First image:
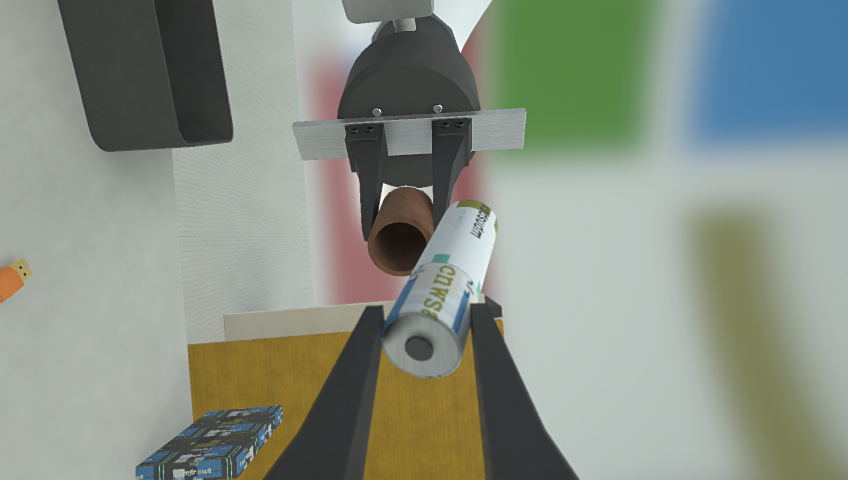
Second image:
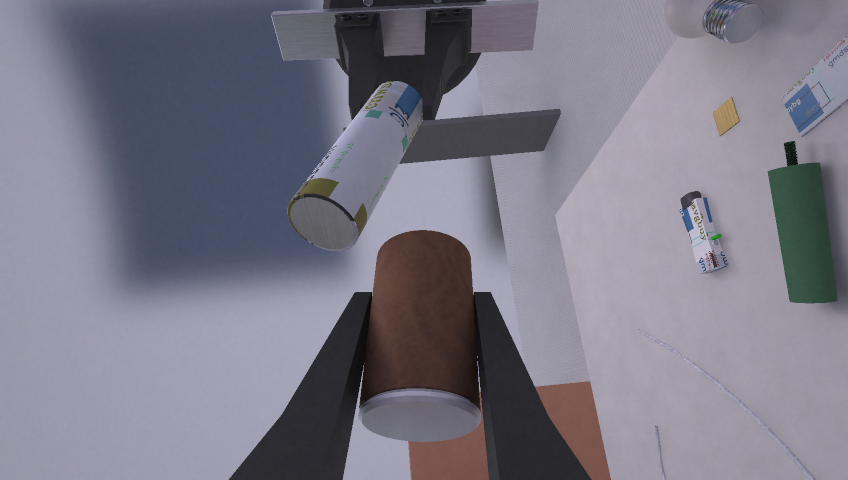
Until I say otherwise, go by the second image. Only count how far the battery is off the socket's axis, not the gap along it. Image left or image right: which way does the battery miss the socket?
Image left
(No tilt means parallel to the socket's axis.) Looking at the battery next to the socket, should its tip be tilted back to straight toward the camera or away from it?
Its tip should be tilted back away from the camera.
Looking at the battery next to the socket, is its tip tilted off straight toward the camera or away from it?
Its tip is tilted off toward the camera.
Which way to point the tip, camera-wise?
Away from the camera.
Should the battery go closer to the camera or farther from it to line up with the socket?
Farther
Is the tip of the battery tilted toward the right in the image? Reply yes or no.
no
